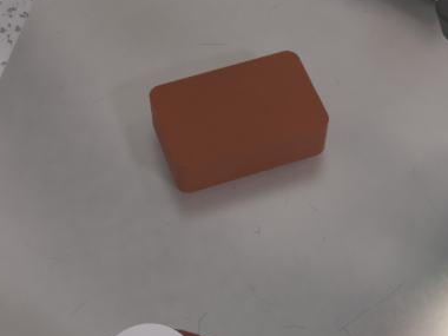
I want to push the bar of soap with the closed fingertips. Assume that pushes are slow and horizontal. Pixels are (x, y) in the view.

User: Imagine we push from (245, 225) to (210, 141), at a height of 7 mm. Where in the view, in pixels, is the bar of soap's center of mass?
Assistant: (238, 120)

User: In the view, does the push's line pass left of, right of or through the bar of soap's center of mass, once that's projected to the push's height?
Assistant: Left of it

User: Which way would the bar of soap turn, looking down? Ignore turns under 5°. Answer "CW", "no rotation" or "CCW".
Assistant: CW
